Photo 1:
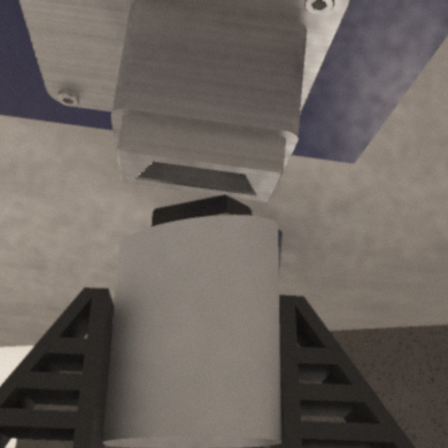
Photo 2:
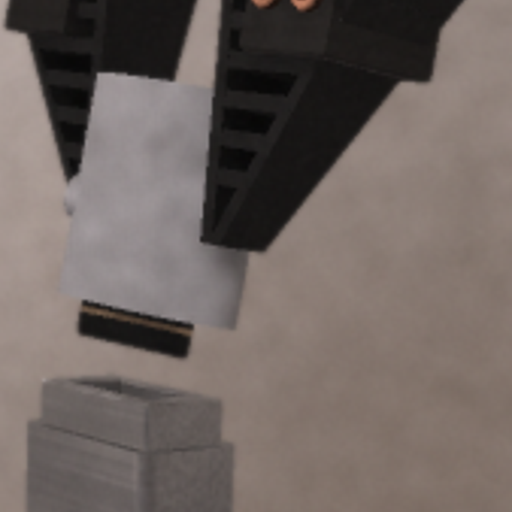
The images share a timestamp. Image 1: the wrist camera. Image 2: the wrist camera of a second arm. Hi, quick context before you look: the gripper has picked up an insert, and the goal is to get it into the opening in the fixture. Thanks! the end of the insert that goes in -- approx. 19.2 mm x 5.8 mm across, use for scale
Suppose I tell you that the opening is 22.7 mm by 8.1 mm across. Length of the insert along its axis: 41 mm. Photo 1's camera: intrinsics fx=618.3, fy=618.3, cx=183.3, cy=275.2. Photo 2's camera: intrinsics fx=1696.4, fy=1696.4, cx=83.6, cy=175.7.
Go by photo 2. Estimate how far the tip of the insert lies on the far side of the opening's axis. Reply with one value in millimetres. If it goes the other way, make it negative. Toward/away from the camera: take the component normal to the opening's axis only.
0.4
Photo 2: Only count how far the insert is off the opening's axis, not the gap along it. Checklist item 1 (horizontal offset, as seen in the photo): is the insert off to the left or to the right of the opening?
Right
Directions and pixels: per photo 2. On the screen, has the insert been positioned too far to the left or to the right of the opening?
It has been positioned too far to the right.
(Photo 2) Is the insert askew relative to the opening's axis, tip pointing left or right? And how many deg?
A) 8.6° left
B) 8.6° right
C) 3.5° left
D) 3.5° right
A
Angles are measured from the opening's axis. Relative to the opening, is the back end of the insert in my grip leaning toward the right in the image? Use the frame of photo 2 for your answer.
Yes
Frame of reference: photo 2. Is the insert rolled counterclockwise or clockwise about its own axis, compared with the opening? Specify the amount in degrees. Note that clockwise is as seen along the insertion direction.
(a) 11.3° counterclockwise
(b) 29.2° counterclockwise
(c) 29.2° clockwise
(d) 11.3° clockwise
b
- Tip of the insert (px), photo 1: [195, 208]
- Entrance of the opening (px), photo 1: [197, 178]
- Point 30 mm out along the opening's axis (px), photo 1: [176, 339]
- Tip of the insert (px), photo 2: [138, 346]
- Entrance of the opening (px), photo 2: [129, 388]
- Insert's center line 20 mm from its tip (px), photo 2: [161, 219]
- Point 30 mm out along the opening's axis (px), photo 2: [135, 194]
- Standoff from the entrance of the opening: 6.4 mm
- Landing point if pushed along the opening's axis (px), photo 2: [137, 388]
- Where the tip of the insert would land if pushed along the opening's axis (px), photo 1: [199, 175]
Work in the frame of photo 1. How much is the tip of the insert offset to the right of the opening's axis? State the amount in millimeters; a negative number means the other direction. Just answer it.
0.4
